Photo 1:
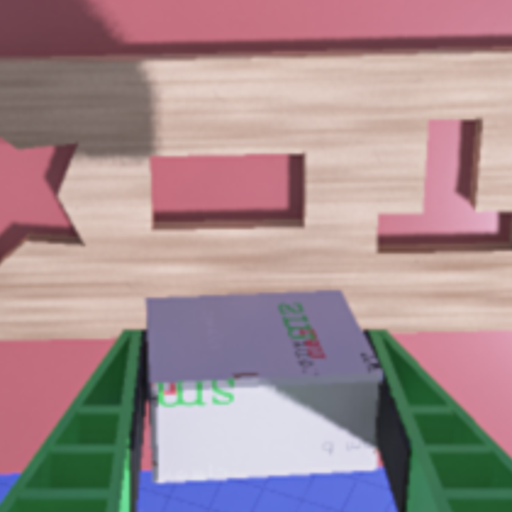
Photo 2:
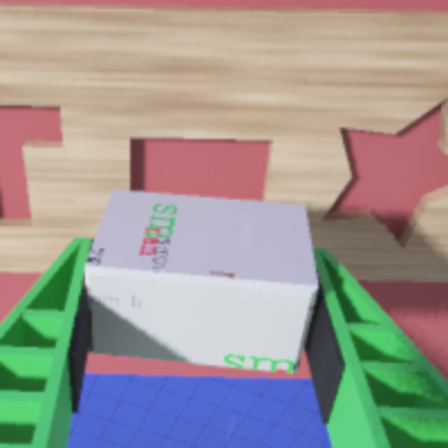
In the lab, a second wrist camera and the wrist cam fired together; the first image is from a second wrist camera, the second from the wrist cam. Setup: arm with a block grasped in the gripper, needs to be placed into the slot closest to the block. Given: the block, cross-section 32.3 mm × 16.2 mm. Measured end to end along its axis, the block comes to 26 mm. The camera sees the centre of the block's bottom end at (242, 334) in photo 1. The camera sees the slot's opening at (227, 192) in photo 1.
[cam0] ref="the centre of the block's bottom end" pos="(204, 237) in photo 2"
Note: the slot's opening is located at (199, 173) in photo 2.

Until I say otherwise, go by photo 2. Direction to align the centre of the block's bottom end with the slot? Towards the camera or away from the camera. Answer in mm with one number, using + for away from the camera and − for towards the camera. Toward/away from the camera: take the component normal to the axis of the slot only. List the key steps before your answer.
Photo 2: leading end at (204, 237), slot at (199, 173)
Photo 1: leading end at (242, 334), slot at (227, 192)
Let g be the gap along the axis, d the offset away from photo 2's camera, and s the offset to the right in photo 2
s ≈ 0.1 mm
In photo 2 it looks 10.9 mm out along the axis: 0.41 g + 0.91 d = 10.9
In photo 1 it looks 23.9 mm out along the axis: 0.38 g - 0.92 d + 0.04 s = 23.9
Solving: g = 43.9 mm, d = -7.8 mm
So: 7.8

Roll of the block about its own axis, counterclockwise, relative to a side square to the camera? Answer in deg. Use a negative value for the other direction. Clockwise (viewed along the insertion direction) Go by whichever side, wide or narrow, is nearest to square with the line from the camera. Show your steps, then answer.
Across its leading end, its midline runs from (118, 229) to (291, 244)
Square to the camera, that would run from (118, 229) to (291, 244)
So it's rolled about 0°
So: 0

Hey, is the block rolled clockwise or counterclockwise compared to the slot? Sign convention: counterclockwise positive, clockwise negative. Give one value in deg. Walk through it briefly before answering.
Across its leading end, its midline runs from (118, 229) to (291, 244)
Matched to the slot, that would run from (118, 231) to (291, 242)
So it's rolled about 1° clockwise
So: -1

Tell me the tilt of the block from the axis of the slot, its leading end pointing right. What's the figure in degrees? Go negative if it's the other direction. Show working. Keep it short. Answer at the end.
Leading end at (204, 237)
20 mm back along its center line: (197, 303)
If it were straight, that would be at (208, 302)
The difference has a component of 11.1 px left
At about 6.61 px/mm, that's 11.1 / 6.61 = 1.7 mm
Its back end leans asin(1.7 / 20) = 5° that way, so its leading end points right
So: 5
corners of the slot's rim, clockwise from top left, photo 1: (148, 156), (306, 152), (305, 227), (151, 230)
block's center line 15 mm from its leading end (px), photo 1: (256, 387)
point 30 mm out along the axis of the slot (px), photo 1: (234, 256)
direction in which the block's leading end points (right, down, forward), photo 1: [-0.08, -0.29, 0.95]
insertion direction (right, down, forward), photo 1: [0.00, -0.31, 0.95]
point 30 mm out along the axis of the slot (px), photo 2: (203, 235)
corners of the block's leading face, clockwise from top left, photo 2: (118, 192), (298, 206), (284, 278), (119, 264)
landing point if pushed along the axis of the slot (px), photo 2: (197, 143)
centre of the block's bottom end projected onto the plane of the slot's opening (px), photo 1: (231, 224)

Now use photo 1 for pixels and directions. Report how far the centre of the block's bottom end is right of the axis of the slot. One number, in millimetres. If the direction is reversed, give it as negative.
0.2

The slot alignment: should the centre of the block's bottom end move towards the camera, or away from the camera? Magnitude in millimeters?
7.6 mm towards
